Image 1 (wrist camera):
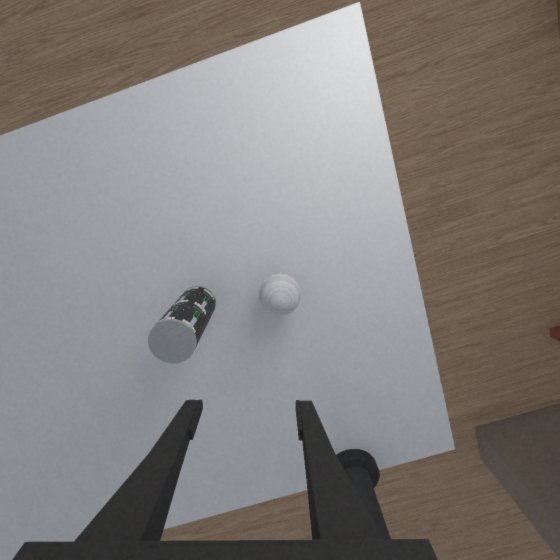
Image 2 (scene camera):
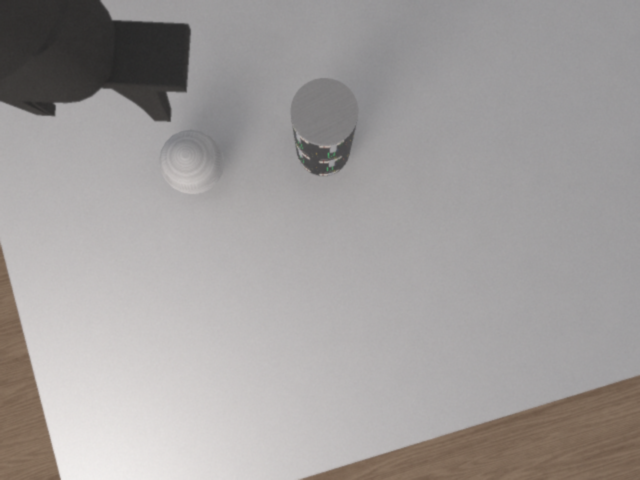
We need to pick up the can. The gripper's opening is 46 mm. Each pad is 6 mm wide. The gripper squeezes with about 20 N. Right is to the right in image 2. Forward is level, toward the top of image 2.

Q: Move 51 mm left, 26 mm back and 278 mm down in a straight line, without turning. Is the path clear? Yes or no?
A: Yes
